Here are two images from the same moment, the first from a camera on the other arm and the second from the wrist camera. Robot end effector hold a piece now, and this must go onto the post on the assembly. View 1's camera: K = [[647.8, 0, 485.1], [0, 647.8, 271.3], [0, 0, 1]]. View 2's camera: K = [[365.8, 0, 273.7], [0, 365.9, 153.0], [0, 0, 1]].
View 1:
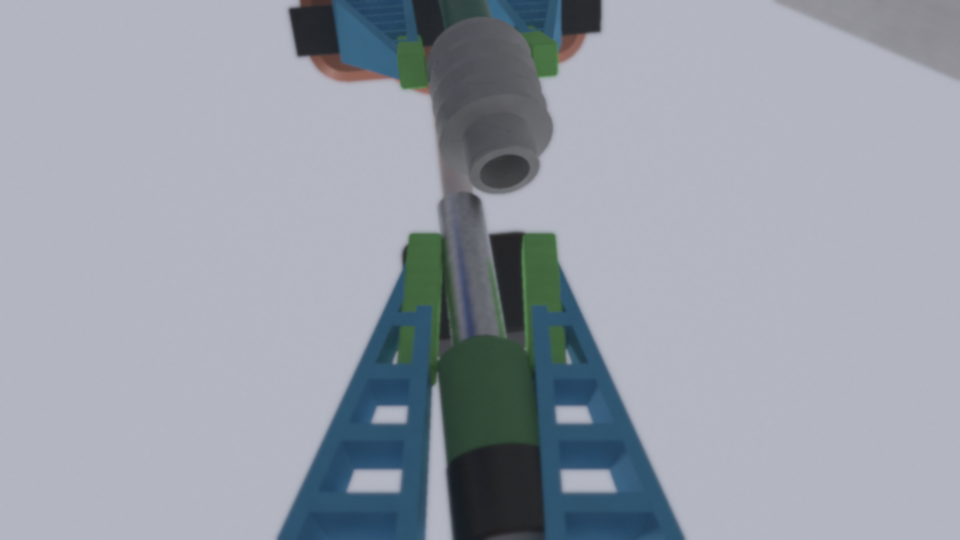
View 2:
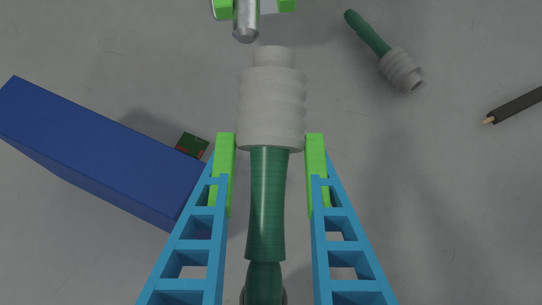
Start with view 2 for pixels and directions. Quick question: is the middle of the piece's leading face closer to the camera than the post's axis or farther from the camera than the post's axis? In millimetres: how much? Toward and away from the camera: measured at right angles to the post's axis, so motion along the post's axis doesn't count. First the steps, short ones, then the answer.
Leading end at [274, 53], post at [245, 39]
Gap along the axis ≈ 2.5 mm
Pushed straight on, it lands at [274, 46]
Its miss has a component of 6.1 px farther from the camera
Scale that way ≈ 1.58 px/mm
Offset = 6.1 / 1.58 = 3.9 mm
Answer: Farther, 3.9 mm

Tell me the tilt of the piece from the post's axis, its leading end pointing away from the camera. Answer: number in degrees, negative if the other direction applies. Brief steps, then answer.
If it were straight, the piece would be seen about 63° from end-on
It's seen about 68° from end-on
Its tail end leans 68 - 63 = 5° farther from the camera, so its leading end points closer to the camera
Answer: -5

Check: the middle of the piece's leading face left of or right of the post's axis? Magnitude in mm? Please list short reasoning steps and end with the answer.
Leading end at [274, 53], post at [245, 39]
Gap along the axis ≈ 2.5 mm
Pushed straight on, it lands at [274, 46]
Its miss has a component of 28.4 px right
Scale that way ≈ 3.12 px/mm
Offset = 28.4 / 3.12 = 9.1 mm
Answer: Right, 9.1 mm

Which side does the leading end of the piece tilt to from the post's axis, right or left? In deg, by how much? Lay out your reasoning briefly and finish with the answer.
Leading end at [274, 53]
50 mm back along its center line: [267, 209]
If it were straight, that would be at [274, 209]
The difference has a component of 6.4 px left
At about 3.31 px/mm, that's 6.4 / 3.31 = 1.9 mm
Its tail end leans asin(1.9 / 50) = 2° that way, so its leading end points right
Answer: Right, 2 degrees
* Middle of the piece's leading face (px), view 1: [504, 172]
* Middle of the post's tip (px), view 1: [459, 202]
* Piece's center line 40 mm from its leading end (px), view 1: [470, 33]
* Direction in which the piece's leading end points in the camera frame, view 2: [0.04, -0.99, 0.12]
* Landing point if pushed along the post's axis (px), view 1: [506, 181]
